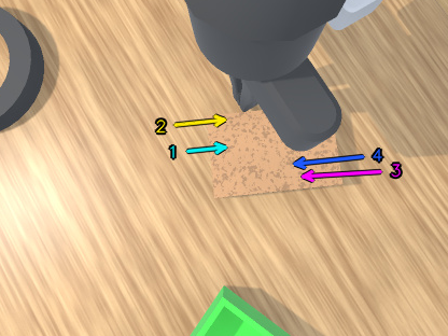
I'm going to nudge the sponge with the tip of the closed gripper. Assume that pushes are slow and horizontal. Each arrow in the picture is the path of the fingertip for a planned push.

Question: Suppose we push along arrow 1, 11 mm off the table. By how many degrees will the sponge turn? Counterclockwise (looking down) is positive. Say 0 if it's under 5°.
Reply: 0
